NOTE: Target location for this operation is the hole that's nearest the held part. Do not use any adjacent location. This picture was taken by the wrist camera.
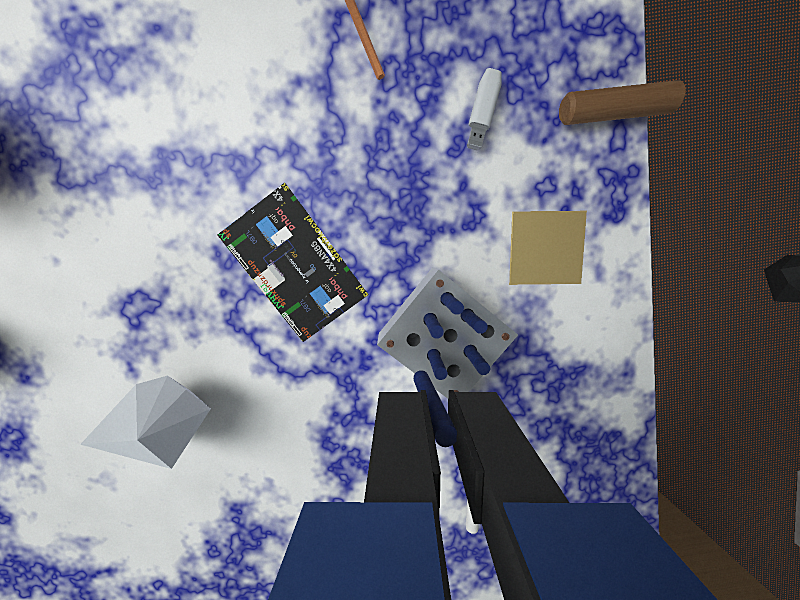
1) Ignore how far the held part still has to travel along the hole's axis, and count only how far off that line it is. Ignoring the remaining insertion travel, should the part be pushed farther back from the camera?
No.

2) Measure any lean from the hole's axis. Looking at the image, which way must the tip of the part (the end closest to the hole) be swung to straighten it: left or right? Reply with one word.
right
